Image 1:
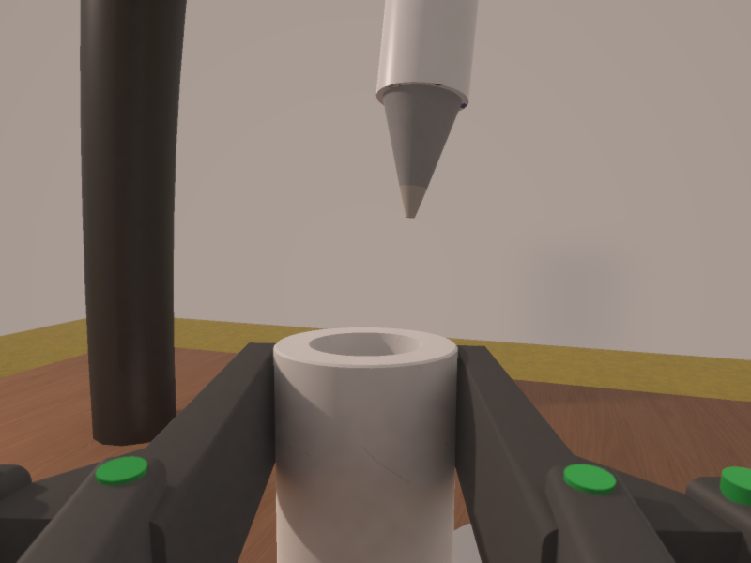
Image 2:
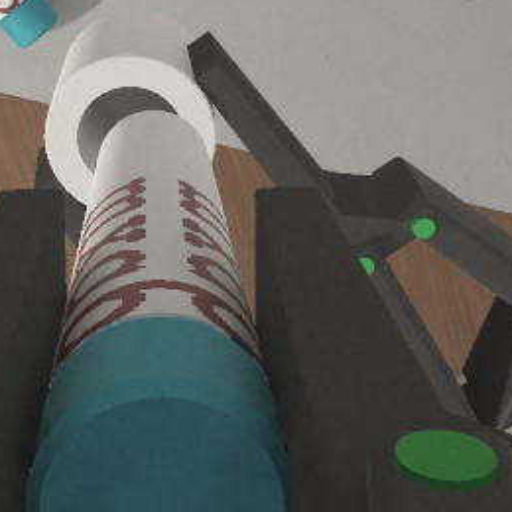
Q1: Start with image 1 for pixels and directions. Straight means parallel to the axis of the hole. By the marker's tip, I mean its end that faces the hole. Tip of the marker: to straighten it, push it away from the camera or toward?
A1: Away
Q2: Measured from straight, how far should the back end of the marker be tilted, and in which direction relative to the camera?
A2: 6.3°, toward the camera
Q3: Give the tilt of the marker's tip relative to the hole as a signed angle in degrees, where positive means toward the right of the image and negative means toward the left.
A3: -5.3°
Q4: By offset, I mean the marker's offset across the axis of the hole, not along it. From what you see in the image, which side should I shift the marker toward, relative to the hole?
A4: The left
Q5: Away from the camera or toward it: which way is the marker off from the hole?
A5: away
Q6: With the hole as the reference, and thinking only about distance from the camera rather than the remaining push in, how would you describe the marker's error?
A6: Further from the camera than the target
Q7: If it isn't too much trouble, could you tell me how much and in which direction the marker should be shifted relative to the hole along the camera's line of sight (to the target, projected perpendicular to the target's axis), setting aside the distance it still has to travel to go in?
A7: 4 mm toward the camera
